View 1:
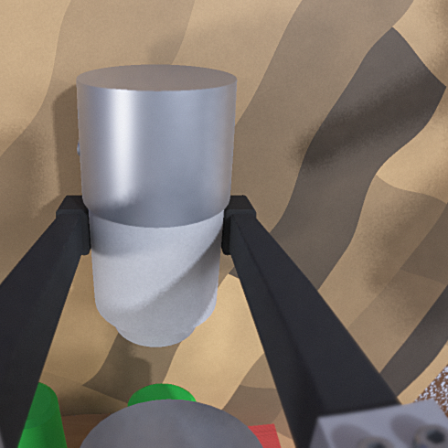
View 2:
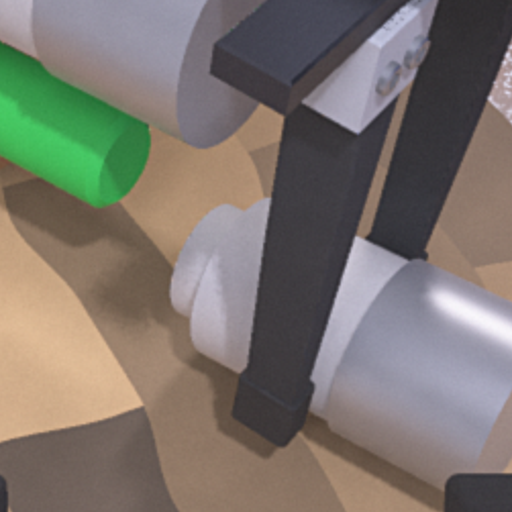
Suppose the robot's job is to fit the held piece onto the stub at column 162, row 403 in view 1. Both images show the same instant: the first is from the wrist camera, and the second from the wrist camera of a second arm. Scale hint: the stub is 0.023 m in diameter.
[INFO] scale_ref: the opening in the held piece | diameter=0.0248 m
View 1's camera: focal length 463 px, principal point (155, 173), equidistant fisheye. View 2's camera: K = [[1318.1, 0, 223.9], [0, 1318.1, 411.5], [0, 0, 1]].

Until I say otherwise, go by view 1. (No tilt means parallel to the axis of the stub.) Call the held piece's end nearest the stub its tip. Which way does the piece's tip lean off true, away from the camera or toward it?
Away
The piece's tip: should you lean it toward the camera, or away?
toward
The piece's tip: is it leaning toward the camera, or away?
away
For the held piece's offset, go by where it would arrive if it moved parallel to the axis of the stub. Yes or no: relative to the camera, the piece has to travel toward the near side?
Yes
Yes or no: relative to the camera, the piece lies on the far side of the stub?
Yes
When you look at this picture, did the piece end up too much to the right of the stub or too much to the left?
left
